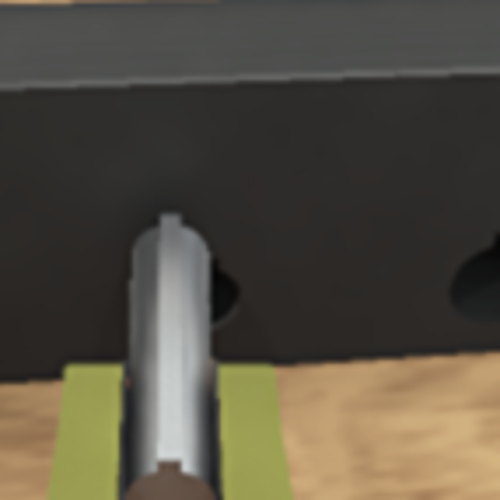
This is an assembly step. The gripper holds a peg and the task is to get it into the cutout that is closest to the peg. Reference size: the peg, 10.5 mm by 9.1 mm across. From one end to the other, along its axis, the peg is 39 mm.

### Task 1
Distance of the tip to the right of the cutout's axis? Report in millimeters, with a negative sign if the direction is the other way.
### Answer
-2.4
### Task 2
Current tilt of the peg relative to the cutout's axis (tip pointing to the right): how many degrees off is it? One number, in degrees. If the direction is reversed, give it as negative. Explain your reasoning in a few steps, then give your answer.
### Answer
Tip at [170, 254]
30 mm back along its center line: [170, 436]
If it were straight, that would be at [214, 428]
The difference has a component of 45.1 px to the left
At about 9.51 px/mm, that's 45.1 / 9.51 = 4.7 mm
Its back end leans asin(4.7 / 30) = 9° that way, so its tip points to the right
Final answer: 9
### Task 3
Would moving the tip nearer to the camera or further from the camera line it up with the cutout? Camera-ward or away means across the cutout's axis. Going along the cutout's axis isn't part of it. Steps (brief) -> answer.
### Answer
Tip at [170, 254], cutout at [201, 300]
Gap along the axis ≈ 3.6 mm
Pushed straight in, it lands at [165, 236]
Its miss has a component of 71.6 px nearer to the camera
Scale that way ≈ 6.13 px/mm
Offset = 71.6 / 6.13 = 11.7 mm
Final answer: further
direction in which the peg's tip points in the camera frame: [0.00, -0.58, 0.82]
